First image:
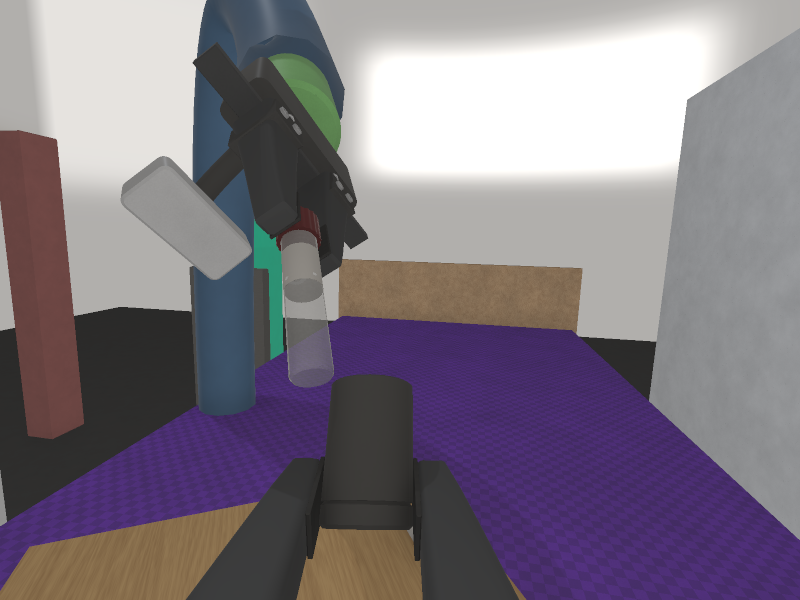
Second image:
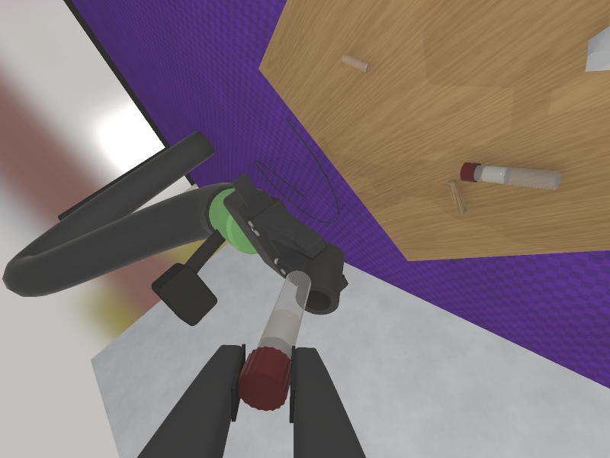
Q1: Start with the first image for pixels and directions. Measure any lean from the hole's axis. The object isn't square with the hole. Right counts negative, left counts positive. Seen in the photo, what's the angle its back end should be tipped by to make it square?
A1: -11.6°
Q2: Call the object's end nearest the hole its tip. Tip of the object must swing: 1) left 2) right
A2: 1
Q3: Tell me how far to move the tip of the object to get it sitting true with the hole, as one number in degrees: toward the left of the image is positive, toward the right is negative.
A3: 11.6°
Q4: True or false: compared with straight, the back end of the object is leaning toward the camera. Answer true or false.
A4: false
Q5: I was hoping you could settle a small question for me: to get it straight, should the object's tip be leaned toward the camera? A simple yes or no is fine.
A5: No
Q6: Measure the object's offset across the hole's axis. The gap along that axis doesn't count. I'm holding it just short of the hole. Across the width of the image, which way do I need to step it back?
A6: To the right.
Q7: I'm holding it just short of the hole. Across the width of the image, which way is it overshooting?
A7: To the left.
